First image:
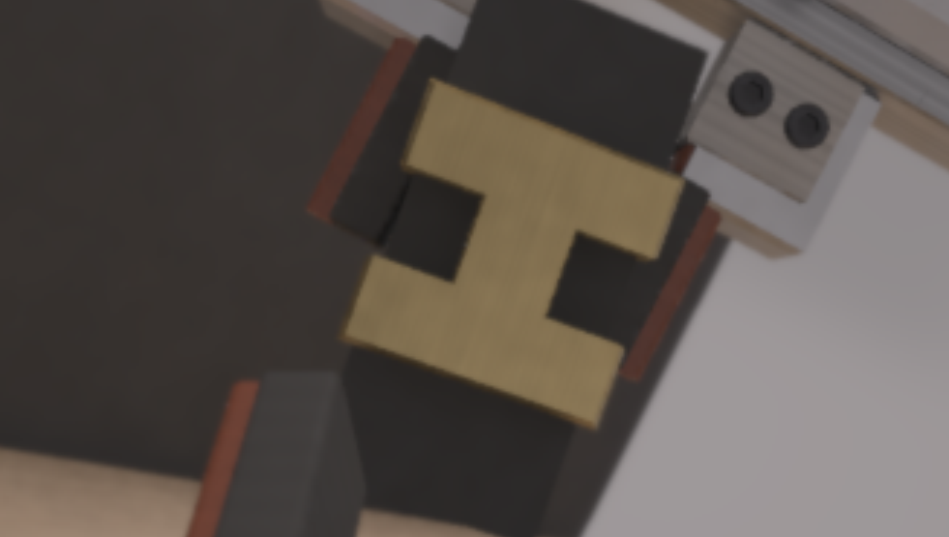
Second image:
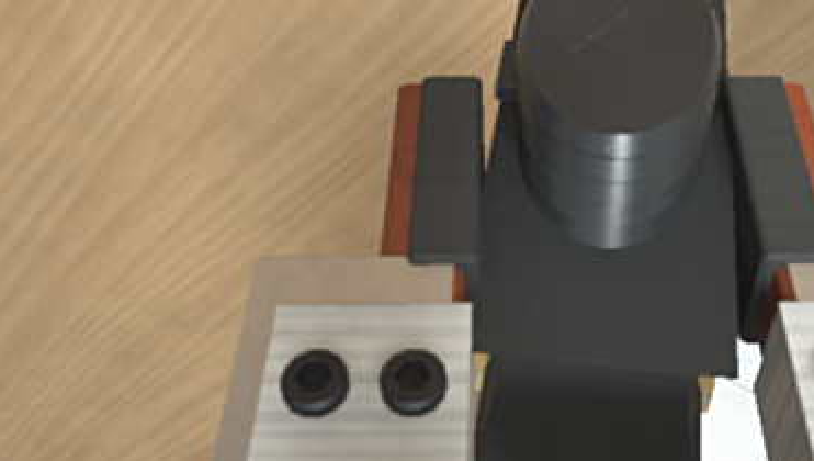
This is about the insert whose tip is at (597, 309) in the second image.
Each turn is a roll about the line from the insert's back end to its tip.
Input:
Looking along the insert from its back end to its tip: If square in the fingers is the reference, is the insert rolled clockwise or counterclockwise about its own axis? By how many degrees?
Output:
8° clockwise

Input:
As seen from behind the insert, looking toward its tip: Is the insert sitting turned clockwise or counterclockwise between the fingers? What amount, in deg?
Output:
8° clockwise

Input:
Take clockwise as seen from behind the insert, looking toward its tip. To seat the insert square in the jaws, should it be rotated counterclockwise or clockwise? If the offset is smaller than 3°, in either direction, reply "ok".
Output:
Counterclockwise

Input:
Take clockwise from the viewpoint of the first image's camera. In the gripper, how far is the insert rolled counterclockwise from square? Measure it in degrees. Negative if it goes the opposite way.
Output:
+8

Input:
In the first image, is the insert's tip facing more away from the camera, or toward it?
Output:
Toward
